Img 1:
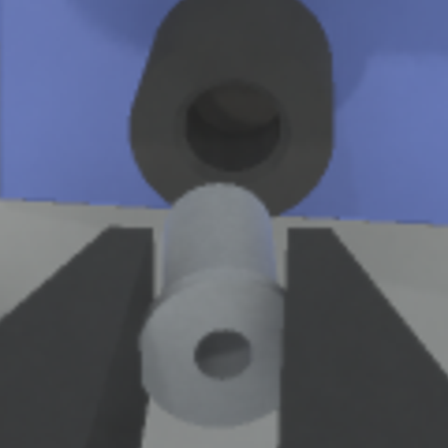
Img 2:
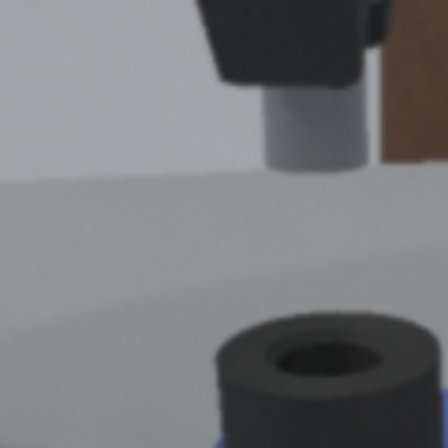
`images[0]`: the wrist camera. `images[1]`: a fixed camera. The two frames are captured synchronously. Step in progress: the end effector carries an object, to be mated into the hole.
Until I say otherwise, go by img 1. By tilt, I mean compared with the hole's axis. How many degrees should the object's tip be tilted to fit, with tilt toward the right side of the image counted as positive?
6°
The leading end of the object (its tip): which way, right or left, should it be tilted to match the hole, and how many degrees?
Right, 6°
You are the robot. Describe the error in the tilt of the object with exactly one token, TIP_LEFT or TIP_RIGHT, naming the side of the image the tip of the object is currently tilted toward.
TIP_LEFT
